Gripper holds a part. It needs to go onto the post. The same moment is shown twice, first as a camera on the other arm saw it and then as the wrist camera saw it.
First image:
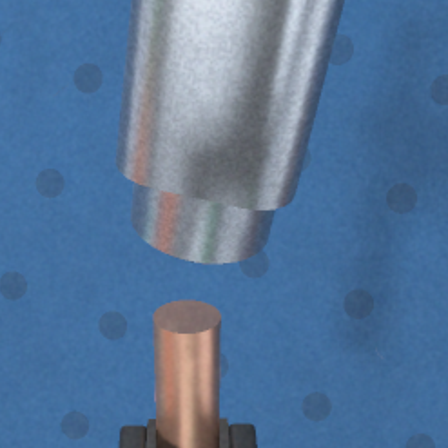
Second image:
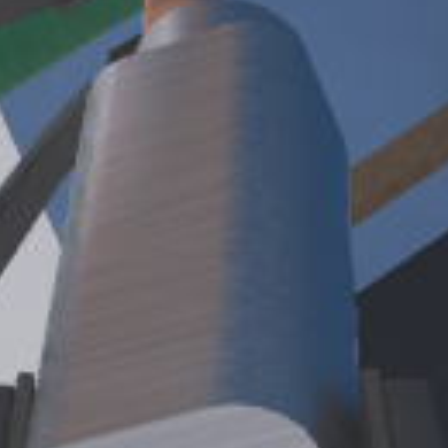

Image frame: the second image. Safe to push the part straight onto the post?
No. Tilt the part's rear end 3° right and 12° to the near side, pivoting on its leading end. Move the part 5.0 mm left. Then guide it straight on.
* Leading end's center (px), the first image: [200, 224]
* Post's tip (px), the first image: [186, 316]
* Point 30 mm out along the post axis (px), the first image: [185, 149]
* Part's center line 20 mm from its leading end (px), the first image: [219, 115]
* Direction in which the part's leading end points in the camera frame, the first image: [-0.16, 0.76, 0.63]
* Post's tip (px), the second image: [184, 38]
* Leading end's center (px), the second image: [222, 75]
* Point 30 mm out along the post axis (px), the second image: [184, 119]
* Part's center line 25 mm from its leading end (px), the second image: [215, 188]
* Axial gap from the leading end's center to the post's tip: 15.5 mm
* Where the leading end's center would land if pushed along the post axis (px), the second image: [219, 36]
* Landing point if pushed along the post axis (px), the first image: [199, 304]
